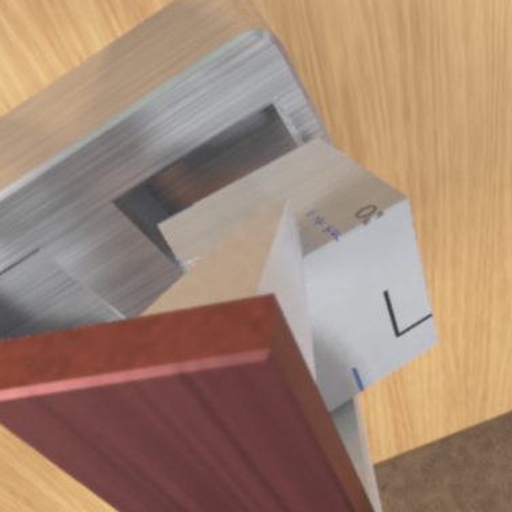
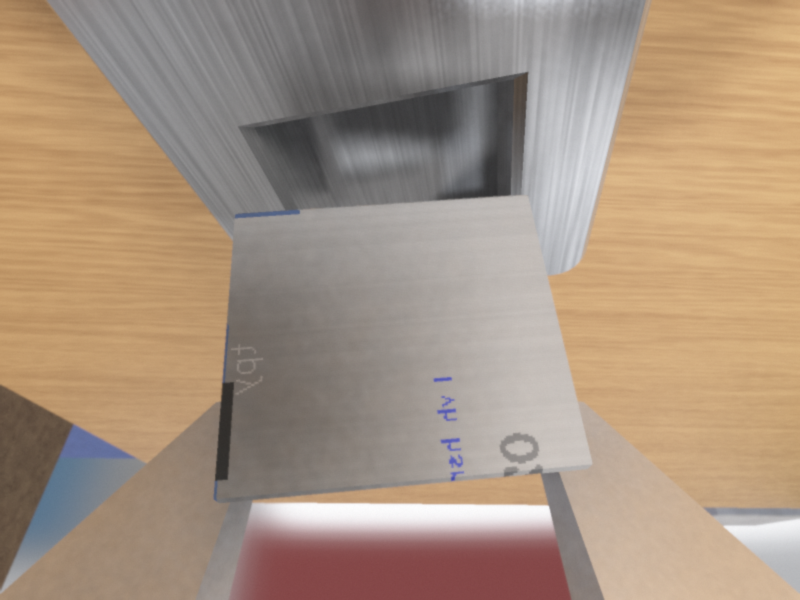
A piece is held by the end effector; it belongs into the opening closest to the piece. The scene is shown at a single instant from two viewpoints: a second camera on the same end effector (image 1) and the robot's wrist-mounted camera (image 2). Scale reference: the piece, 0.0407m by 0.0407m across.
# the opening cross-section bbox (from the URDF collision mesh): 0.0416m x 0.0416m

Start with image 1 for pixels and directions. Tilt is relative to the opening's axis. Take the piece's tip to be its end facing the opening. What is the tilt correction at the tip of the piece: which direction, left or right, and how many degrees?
Right, 12°
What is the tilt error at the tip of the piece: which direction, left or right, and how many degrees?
Left, 12°
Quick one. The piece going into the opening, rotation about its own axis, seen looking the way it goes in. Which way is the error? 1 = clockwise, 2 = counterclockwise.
1
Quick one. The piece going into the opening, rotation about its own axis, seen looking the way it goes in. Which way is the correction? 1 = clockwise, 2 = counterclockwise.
2
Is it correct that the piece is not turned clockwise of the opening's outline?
No
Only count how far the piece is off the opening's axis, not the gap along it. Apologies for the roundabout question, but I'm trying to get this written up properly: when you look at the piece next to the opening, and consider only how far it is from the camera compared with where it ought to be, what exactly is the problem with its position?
It's too far from the camera
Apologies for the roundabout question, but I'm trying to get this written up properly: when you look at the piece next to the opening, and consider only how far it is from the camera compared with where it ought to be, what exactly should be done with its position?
Move it closer to the camera
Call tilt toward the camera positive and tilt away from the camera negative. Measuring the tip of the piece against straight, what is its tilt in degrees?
-5°
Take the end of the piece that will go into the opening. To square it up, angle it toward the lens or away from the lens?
Toward the lens
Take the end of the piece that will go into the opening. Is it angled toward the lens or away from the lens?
Away from the lens
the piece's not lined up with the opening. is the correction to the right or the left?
to the left
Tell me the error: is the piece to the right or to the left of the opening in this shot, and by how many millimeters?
To the right, 3 millimeters
